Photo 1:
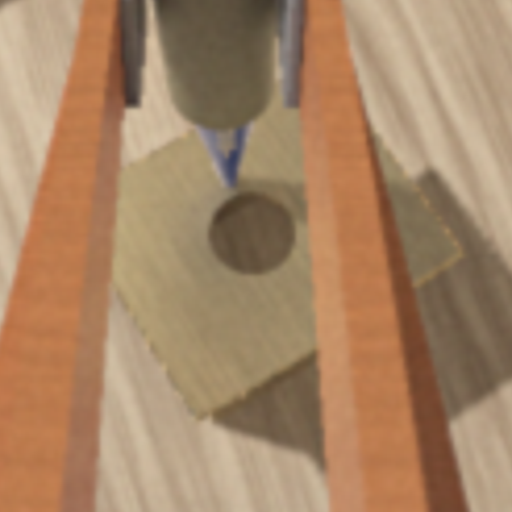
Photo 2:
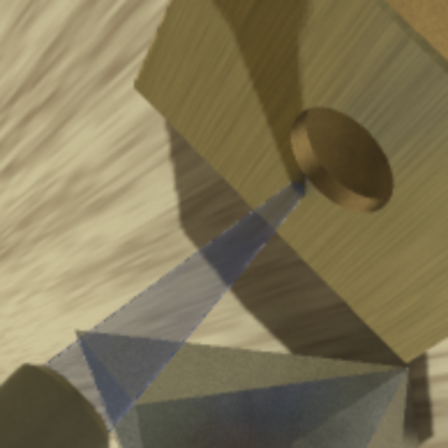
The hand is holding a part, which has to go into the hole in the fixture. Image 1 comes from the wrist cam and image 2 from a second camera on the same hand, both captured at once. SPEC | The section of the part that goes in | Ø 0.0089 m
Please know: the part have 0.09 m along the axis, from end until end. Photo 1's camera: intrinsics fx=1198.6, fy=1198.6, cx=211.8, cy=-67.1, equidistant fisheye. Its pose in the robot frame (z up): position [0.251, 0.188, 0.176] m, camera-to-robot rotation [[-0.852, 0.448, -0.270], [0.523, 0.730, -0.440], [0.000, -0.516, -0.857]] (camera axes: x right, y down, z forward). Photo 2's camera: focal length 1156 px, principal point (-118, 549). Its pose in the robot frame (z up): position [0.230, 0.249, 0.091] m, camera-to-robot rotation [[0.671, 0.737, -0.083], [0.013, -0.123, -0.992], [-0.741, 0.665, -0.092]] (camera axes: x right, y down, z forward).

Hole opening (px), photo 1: (252, 233)
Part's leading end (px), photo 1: (229, 180)
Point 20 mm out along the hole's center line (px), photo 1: (257, 181)
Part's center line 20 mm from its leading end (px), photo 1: (224, 119)
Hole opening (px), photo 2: (340, 161)
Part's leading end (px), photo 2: (297, 189)
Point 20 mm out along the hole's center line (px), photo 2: (176, 308)
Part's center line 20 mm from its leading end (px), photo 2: (146, 332)
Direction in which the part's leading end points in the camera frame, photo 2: [0.72, -0.69, 0.06]
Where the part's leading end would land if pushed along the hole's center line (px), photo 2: (299, 188)
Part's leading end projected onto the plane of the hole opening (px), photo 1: (229, 181)
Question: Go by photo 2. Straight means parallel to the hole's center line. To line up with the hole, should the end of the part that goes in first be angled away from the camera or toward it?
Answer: away
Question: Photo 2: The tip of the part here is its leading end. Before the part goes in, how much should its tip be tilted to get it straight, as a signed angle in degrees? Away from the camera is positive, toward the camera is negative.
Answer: +2°
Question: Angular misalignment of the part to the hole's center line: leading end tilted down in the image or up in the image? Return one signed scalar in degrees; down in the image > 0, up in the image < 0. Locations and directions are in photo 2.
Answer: -2
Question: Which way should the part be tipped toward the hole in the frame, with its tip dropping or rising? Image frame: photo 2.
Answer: dropping
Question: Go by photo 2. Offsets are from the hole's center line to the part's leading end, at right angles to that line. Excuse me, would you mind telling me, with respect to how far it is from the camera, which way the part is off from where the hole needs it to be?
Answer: Too far from the camera
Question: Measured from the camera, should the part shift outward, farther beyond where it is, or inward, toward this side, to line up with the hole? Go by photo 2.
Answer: Inward
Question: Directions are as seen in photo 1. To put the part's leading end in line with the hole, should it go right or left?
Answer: Right
